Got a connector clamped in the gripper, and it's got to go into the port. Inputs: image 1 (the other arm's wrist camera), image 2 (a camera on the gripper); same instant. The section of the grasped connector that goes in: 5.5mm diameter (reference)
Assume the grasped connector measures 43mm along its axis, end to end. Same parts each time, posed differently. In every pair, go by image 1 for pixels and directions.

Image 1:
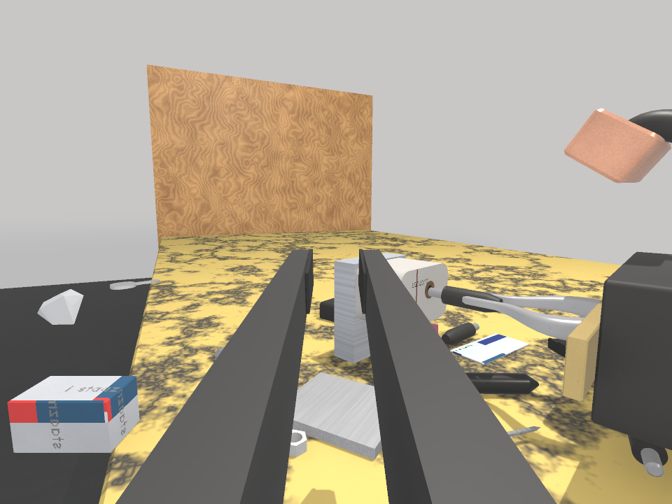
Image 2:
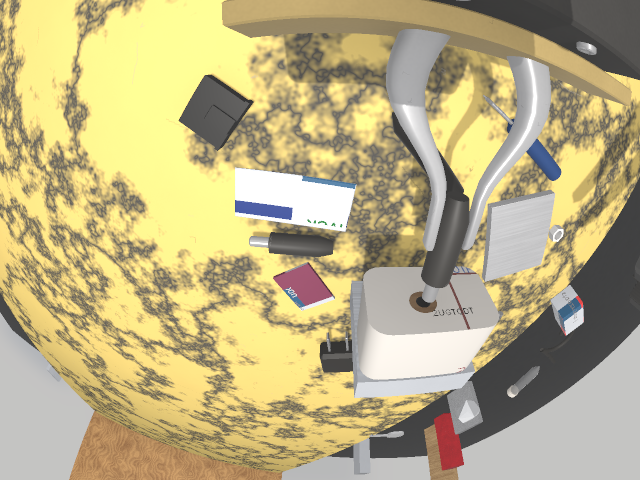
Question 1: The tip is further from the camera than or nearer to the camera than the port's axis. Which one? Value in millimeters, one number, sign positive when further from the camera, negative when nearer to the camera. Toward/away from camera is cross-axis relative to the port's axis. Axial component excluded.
-1.7

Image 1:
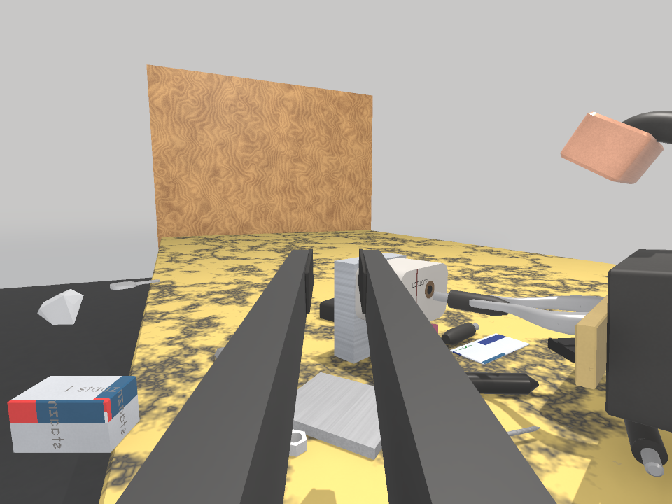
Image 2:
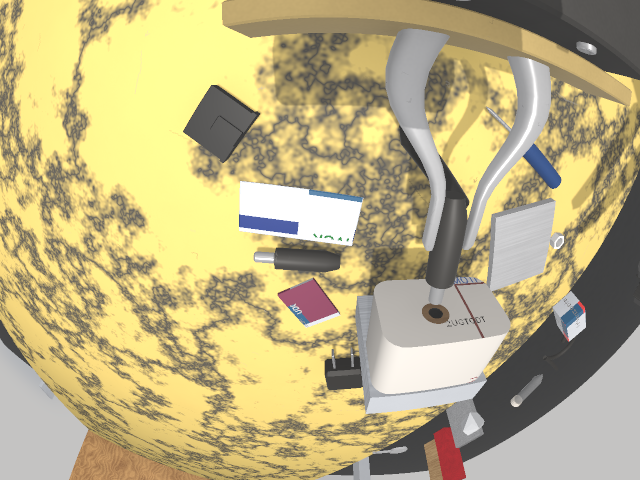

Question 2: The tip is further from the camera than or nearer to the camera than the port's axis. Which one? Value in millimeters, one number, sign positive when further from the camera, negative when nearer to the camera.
1.0
